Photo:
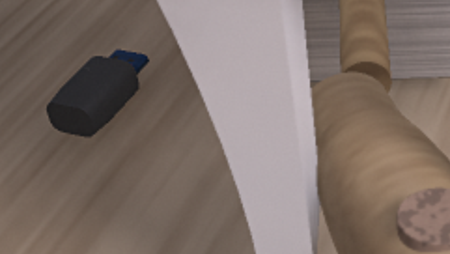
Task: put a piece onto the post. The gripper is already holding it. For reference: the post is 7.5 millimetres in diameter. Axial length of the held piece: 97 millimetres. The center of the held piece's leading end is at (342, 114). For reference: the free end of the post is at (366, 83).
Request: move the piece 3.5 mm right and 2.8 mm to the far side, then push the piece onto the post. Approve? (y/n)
No. Swing the piece's rear end 18° left, pivoting on its leading end. Then make that move, and slide it straight on.
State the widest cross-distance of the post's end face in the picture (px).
51
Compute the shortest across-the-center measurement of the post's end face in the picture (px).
43
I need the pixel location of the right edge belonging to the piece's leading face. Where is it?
(388, 104)
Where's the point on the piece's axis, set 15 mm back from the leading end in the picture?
(379, 179)
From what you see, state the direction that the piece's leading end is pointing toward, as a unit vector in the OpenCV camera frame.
[-0.36, -0.65, 0.67]
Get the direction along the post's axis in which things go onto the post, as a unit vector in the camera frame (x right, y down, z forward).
[-0.06, -0.70, 0.72]
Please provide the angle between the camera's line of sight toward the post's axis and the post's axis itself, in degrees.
34
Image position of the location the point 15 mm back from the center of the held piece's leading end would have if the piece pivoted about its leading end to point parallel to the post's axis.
(343, 184)
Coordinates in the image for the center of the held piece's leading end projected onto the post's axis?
(368, 130)
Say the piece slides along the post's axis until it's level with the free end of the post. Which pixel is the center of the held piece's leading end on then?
(341, 67)
